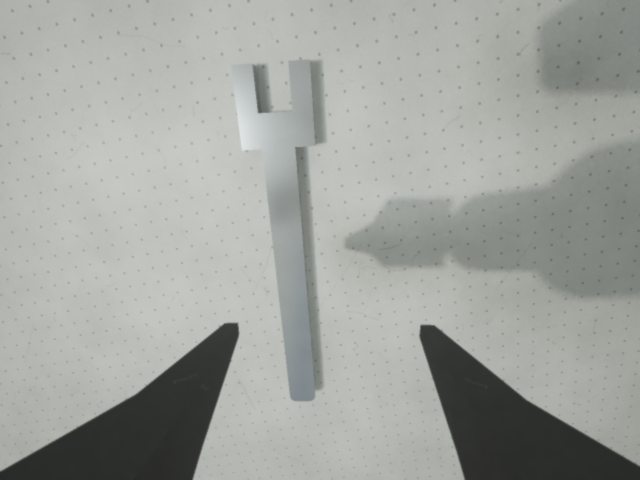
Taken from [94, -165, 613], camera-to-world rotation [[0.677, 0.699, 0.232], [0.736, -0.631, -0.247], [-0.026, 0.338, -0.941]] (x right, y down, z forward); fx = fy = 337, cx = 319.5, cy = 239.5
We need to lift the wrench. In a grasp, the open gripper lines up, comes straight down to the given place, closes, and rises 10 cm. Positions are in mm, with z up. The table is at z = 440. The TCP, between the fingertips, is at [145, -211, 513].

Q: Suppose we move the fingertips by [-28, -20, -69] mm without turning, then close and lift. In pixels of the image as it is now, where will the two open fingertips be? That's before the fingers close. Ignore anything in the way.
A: [207, 241] and [324, 241]

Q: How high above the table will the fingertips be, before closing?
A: 4 mm

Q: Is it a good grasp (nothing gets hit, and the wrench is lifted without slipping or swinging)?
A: Yes

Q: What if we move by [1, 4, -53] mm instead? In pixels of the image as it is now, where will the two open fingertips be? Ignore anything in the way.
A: [273, 261] and [400, 262]

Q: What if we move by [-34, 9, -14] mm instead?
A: [197, 231] and [372, 231]

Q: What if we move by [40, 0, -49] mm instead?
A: [319, 322] and [442, 323]

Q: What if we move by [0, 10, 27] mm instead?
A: [239, 364] and [477, 367]
